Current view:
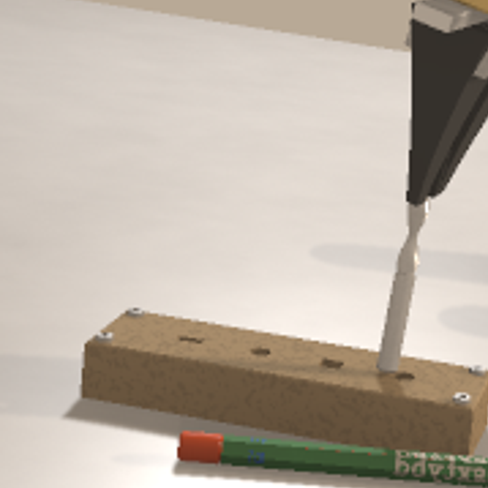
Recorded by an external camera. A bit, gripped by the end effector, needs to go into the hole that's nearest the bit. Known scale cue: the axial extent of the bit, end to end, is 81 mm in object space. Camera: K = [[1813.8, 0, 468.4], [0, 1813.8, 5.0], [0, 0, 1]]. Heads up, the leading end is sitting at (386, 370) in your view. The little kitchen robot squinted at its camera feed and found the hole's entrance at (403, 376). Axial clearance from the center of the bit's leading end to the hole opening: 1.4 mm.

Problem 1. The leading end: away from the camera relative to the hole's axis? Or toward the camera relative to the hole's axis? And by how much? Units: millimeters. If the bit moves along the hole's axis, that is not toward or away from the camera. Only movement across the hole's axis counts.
Hard to tell from this view: somewhere between 9 mm toward and 3 mm away. A closer look or another angle would help.
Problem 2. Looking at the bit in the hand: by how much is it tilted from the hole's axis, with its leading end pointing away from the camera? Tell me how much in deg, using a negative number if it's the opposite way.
-12
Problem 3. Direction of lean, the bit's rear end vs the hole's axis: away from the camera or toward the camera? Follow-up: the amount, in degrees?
away, 12°
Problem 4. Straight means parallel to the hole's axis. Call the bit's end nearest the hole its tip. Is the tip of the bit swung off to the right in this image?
No.
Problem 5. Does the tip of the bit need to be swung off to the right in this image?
Yes.
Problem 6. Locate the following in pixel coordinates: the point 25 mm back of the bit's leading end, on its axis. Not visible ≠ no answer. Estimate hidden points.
(399, 303)
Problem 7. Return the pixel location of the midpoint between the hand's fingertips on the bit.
(424, 198)
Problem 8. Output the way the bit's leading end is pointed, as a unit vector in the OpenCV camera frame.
[-0.19, 0.98, -0.07]
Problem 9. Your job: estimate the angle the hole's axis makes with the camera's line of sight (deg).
70°
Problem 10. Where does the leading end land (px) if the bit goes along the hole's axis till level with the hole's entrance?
(386, 374)
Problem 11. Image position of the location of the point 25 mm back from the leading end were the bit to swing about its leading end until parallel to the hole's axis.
(393, 305)
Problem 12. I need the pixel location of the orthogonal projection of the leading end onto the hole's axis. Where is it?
(403, 372)
